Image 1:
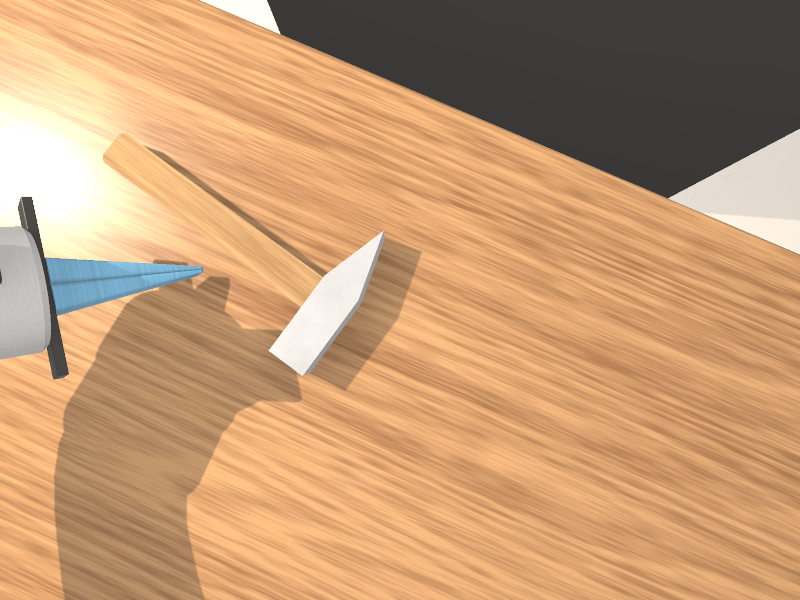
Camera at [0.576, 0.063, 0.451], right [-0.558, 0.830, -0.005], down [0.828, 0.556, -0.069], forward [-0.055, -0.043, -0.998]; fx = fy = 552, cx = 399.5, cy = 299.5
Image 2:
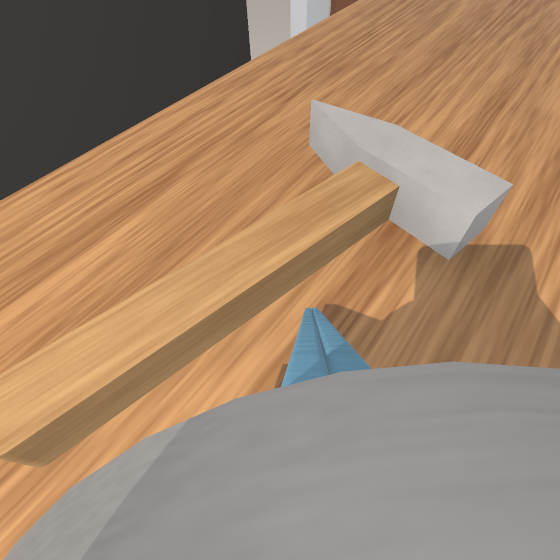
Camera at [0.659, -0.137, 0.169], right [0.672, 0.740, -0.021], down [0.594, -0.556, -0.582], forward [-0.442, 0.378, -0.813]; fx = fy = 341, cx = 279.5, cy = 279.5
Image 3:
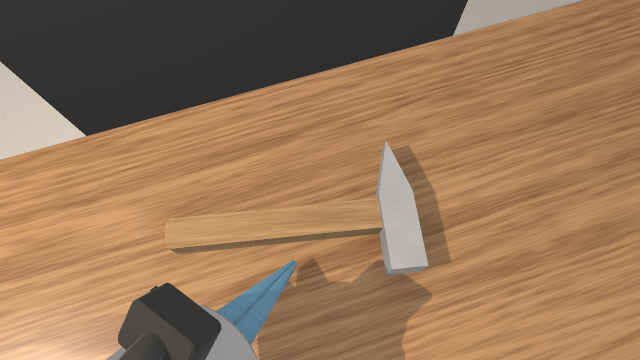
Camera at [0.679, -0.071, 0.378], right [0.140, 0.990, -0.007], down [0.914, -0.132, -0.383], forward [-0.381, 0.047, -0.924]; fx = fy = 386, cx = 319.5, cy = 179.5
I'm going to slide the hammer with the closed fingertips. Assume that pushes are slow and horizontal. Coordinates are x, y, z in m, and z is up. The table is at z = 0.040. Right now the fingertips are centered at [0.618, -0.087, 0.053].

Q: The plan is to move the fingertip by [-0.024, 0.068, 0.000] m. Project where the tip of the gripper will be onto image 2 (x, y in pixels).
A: [374, 207]

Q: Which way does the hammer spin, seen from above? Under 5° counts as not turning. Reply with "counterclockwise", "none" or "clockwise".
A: clockwise
